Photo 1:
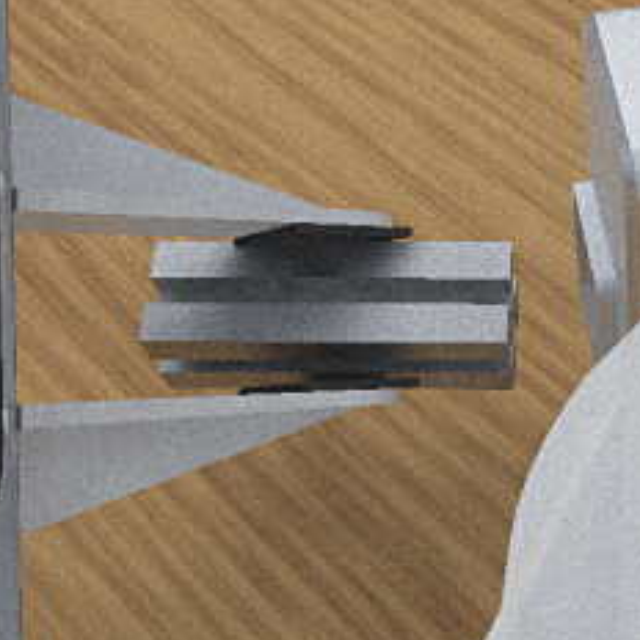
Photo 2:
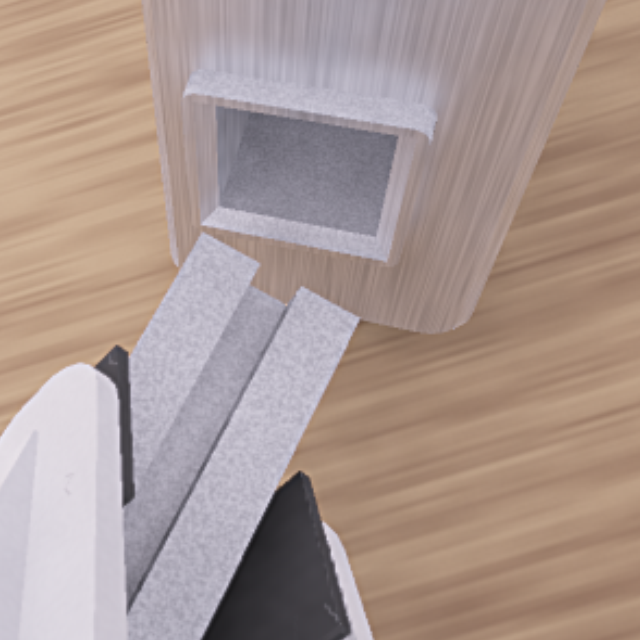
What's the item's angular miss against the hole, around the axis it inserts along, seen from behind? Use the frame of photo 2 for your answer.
16 degrees clockwise
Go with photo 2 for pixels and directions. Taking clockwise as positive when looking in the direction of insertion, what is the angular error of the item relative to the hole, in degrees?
16°
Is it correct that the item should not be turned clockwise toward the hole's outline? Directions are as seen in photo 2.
Yes
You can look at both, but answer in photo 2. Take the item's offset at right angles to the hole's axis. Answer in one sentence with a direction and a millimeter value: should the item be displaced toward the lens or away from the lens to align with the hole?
It should be displaced 7.2 mm toward the lens.
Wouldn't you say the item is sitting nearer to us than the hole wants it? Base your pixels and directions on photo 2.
No
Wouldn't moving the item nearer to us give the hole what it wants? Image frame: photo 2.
Yes
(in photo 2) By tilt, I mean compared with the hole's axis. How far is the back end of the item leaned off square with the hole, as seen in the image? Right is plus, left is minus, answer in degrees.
-11°
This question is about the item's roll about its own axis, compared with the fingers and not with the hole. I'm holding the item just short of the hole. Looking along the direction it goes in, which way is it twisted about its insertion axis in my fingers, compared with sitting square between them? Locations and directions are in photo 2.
Counterclockwise
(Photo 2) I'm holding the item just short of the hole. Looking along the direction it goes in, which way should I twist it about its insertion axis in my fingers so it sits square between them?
Clockwise
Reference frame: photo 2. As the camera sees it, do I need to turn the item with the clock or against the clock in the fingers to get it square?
with
